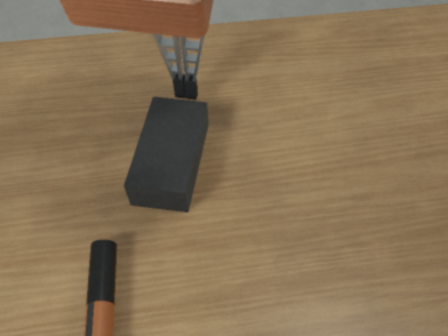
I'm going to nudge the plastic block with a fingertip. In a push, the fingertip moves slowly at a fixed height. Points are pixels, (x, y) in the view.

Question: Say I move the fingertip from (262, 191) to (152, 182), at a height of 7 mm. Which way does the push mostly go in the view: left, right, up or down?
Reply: left

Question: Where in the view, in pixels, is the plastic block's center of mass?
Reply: (170, 152)

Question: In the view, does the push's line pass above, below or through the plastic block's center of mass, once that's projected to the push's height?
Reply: Below it

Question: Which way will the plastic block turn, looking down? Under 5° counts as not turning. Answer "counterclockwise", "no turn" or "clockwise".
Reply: clockwise
